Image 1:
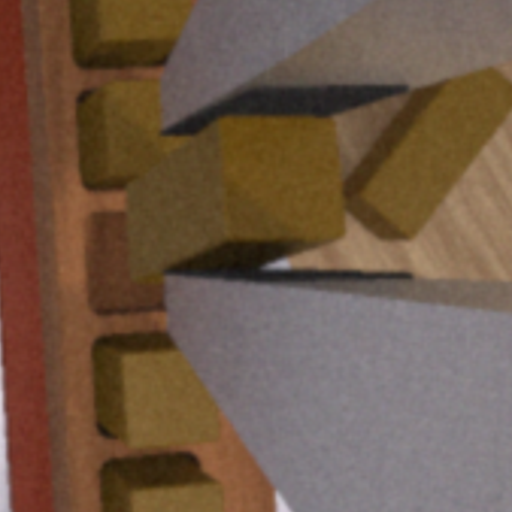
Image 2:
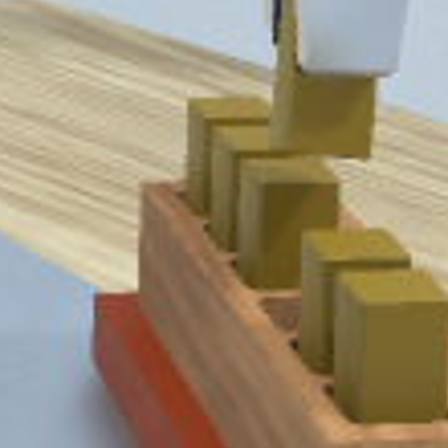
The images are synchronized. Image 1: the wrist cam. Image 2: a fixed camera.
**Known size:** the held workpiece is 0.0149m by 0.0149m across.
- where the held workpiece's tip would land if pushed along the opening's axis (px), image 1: (137, 236)
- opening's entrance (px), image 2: (318, 313)
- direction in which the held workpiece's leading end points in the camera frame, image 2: [-0.10, 0.99, -0.08]
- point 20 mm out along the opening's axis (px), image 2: (322, 198)
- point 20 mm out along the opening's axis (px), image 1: (163, 262)
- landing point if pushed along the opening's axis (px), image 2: (313, 304)
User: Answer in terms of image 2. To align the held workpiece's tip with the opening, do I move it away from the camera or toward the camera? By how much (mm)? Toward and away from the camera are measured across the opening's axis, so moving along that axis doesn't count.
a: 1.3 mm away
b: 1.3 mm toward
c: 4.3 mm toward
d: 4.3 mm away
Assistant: c
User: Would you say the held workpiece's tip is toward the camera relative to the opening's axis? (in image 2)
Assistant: no
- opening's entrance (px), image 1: (136, 261)
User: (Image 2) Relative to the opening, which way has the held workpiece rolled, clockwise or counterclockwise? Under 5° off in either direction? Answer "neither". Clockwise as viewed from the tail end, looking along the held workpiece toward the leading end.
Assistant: neither
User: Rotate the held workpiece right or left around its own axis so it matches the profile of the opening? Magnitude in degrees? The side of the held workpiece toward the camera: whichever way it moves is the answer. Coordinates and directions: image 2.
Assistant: 2° right
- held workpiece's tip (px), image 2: (319, 151)
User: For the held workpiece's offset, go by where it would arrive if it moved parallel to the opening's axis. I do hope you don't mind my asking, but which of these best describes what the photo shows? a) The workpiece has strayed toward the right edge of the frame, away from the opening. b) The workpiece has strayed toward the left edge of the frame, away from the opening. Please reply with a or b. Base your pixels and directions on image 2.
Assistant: b
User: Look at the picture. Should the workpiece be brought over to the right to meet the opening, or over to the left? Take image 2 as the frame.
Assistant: right
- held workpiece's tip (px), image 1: (175, 233)
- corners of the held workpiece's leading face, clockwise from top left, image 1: (124, 184), (219, 183), (226, 281), (130, 283)
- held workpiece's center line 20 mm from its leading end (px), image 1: (224, 207)
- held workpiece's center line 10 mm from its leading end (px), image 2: (324, 93)
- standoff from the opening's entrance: 26.9 mm
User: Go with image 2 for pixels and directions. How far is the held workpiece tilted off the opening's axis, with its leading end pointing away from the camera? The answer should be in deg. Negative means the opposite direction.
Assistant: -10
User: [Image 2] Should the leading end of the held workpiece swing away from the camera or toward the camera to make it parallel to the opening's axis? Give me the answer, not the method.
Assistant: away
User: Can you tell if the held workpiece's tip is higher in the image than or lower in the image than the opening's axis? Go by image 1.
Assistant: higher
